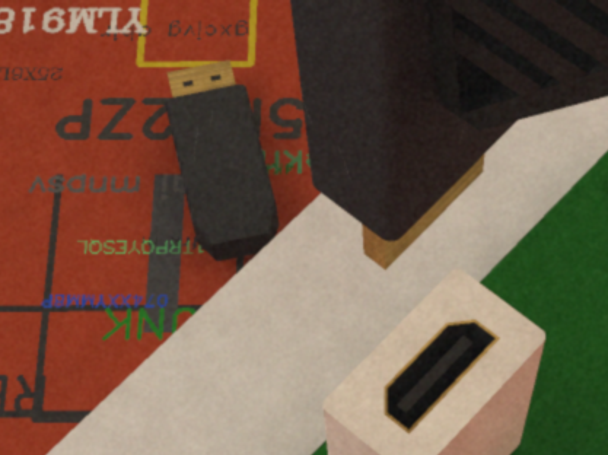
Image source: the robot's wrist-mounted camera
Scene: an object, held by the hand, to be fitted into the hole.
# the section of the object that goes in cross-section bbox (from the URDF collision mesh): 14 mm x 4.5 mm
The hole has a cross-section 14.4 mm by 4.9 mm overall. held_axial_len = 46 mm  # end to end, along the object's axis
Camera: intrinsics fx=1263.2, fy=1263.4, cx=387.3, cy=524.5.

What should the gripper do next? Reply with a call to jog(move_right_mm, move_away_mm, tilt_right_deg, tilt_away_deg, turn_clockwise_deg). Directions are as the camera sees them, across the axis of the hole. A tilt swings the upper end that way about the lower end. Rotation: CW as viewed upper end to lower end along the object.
jog(2.8, -6.4, 1, 1, 0)
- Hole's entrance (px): (435, 370)
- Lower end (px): (416, 208)
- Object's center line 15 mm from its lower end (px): (418, 106)
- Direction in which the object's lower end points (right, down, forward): [0.01, 0.33, 0.94]
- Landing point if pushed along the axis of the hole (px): (412, 316)
